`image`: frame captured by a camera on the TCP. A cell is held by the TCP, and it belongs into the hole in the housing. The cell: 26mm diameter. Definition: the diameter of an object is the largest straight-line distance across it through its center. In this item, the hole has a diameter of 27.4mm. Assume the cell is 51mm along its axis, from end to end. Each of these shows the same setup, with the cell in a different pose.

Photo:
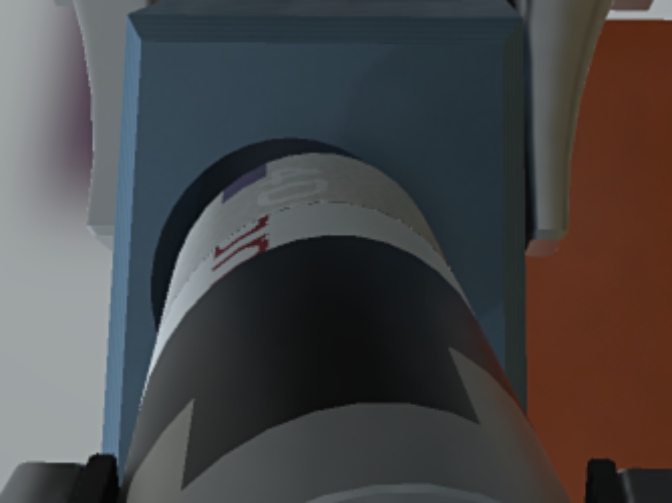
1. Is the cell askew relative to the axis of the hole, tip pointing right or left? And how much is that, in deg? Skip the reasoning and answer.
9° left

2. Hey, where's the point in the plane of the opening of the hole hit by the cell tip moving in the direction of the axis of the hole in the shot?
(312, 279)

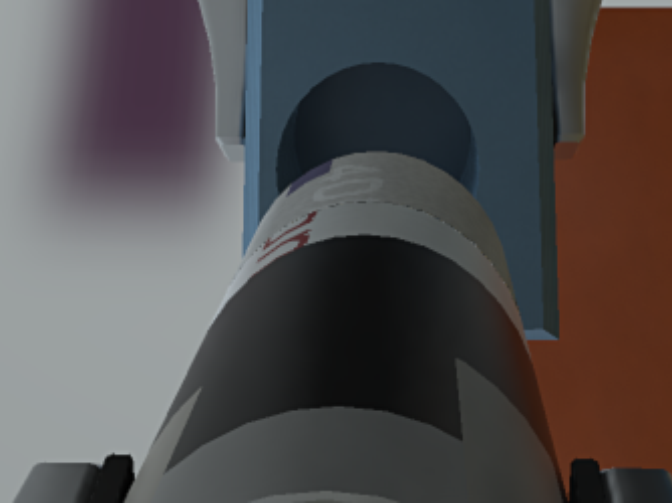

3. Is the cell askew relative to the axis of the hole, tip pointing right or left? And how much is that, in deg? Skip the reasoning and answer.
0°

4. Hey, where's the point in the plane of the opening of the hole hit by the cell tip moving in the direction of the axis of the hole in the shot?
(386, 184)

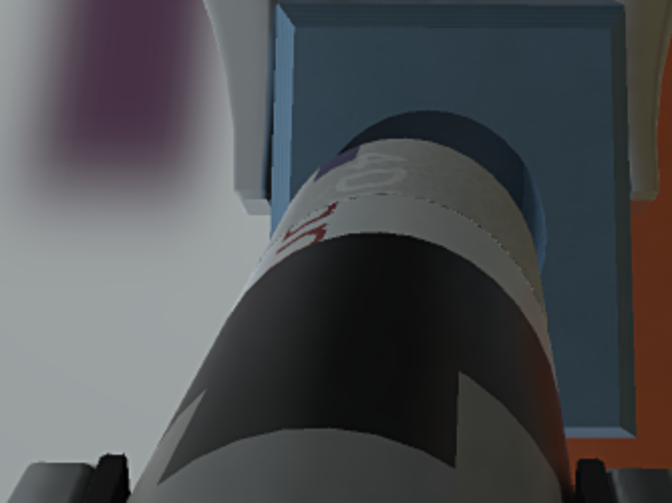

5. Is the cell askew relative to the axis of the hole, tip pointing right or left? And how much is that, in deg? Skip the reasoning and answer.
5° right

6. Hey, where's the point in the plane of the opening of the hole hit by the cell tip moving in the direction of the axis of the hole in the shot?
(403, 215)

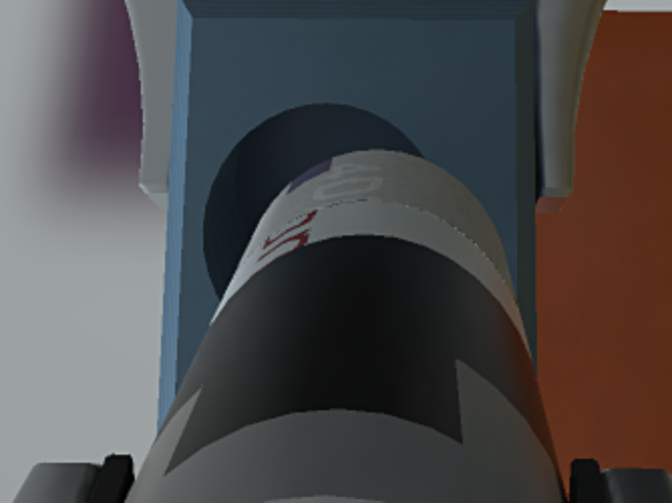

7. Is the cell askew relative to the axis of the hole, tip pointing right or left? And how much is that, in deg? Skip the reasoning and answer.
0°

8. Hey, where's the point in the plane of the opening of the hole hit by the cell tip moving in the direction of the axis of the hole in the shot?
(381, 235)

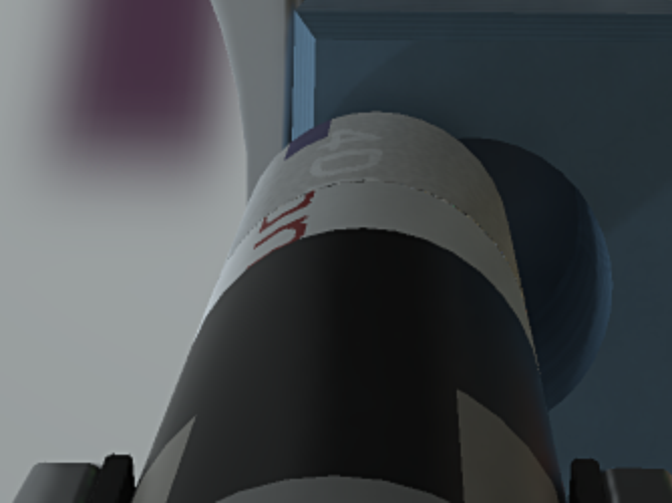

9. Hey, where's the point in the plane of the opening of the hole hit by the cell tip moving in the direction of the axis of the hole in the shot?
(376, 238)

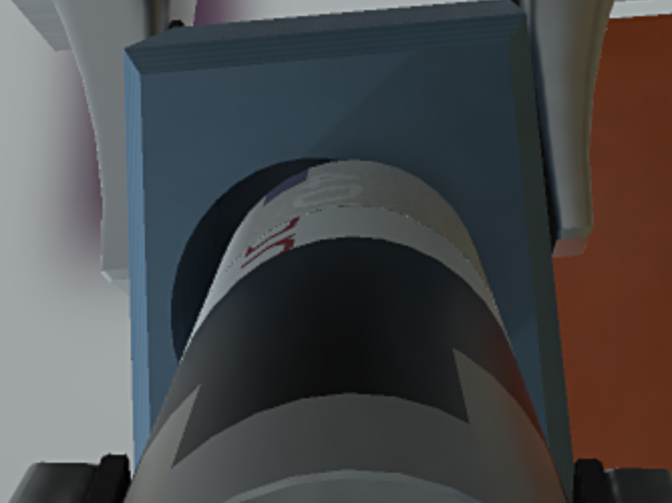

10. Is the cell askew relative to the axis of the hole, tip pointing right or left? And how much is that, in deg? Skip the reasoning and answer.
4° left

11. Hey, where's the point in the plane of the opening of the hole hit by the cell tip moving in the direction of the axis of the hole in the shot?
(351, 298)

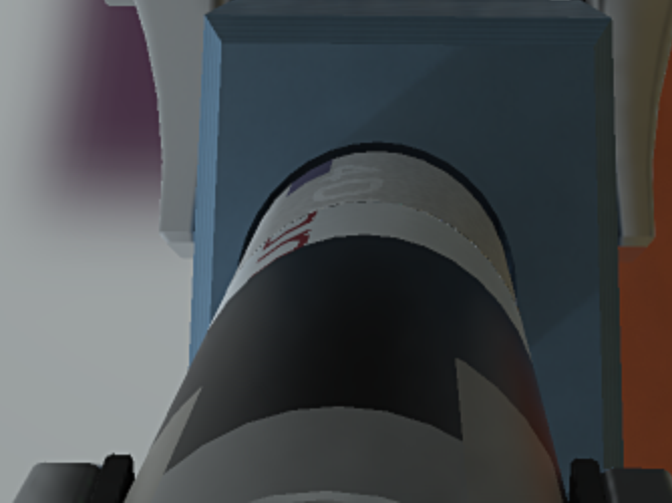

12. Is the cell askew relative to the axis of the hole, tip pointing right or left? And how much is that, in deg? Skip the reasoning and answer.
0°

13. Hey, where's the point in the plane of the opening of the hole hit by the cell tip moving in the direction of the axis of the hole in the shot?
(375, 290)
